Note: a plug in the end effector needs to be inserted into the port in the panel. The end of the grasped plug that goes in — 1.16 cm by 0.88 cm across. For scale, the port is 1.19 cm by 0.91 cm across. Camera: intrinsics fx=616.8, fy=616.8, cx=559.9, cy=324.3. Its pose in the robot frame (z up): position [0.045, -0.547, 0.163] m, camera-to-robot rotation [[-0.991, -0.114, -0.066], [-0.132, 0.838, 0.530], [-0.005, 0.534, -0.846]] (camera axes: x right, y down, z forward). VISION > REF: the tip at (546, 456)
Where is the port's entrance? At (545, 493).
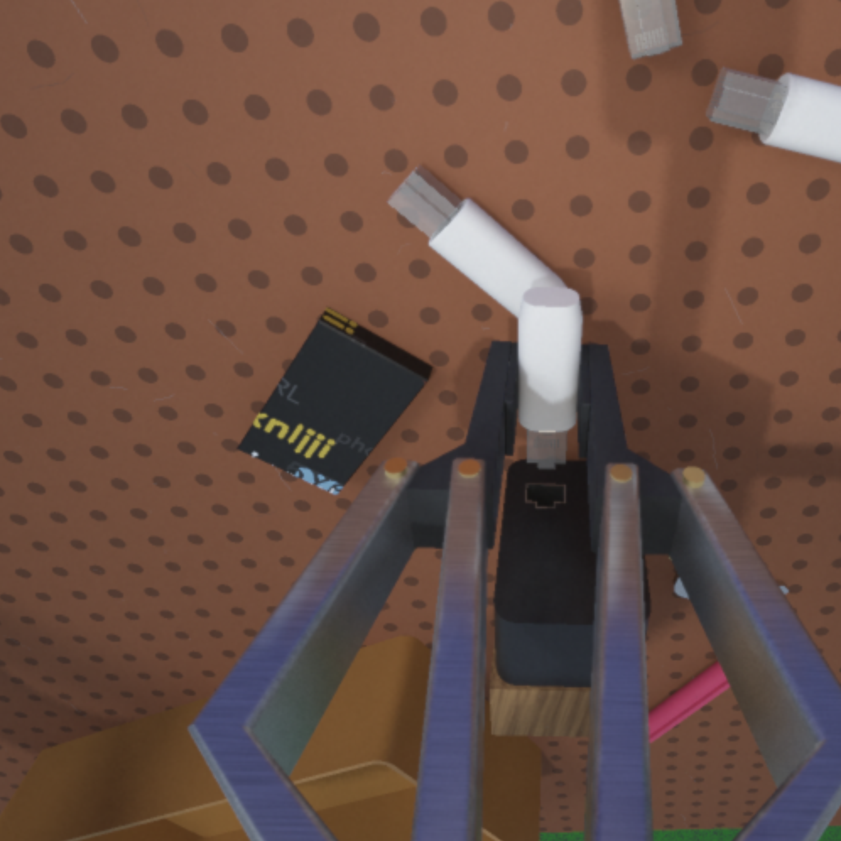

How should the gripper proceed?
It's lined up and straight, so slide it straight in.

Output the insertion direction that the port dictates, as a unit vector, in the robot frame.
[-0.10, 1.00, 0.00]

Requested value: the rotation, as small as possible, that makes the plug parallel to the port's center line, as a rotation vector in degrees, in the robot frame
[0, 0, 0]

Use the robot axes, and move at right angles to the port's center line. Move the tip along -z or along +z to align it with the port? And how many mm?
0 mm

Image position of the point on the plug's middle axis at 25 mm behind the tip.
(548, 391)

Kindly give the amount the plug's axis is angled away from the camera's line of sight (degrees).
46

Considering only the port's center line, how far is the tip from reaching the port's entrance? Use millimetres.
16 mm

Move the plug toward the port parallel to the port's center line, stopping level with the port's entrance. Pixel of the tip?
(545, 493)

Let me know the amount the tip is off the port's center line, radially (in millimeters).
0
